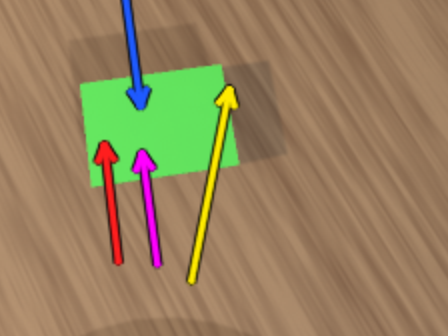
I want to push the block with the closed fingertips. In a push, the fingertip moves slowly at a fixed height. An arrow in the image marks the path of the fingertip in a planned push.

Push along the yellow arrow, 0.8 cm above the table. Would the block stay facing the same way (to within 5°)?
No.
